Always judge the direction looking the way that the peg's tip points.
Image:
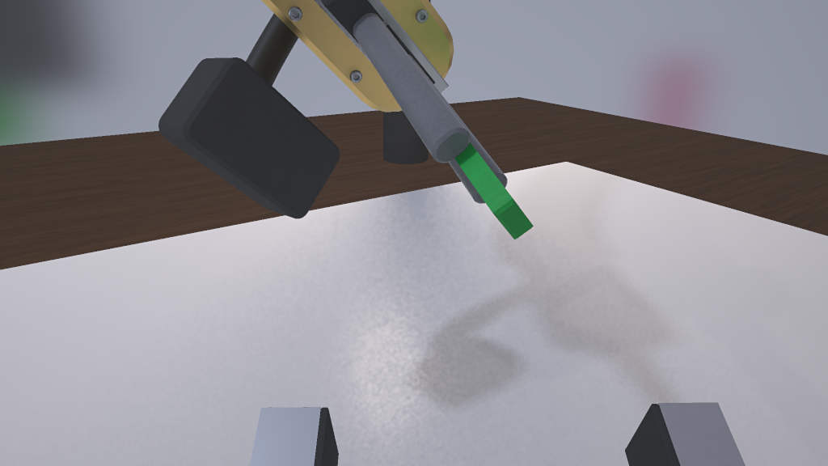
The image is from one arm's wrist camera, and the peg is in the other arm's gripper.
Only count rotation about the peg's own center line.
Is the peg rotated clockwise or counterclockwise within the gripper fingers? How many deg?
Counterclockwise, 3.0°

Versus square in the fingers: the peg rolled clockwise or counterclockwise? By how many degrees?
Counterclockwise, 3.0°
